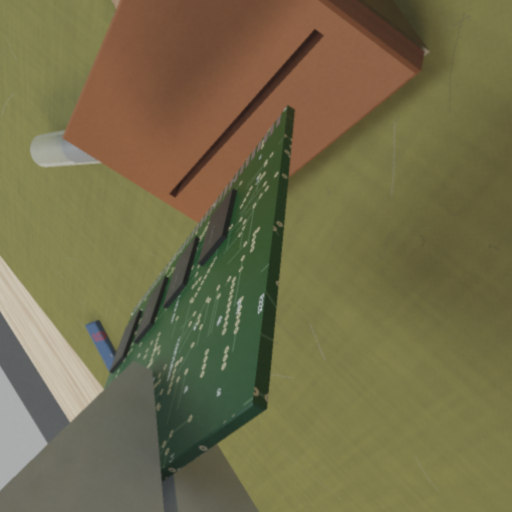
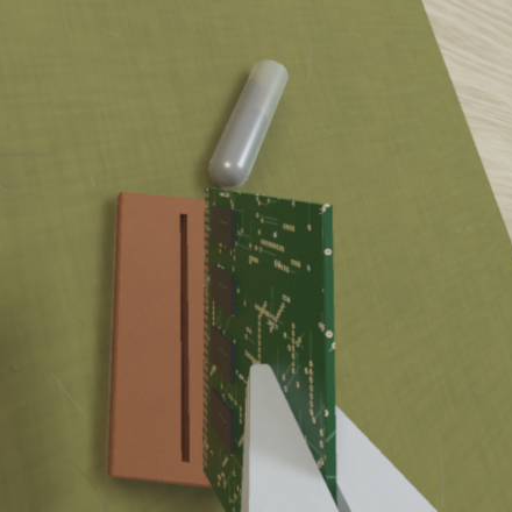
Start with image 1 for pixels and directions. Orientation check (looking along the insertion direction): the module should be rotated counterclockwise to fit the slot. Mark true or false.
False
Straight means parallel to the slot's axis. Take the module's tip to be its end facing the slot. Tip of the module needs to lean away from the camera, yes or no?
No
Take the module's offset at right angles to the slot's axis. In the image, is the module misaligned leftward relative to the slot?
No
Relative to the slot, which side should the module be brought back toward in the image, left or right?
Left
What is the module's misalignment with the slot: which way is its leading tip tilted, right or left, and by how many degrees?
Left, 4 degrees
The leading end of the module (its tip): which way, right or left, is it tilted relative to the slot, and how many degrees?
Left, 4°
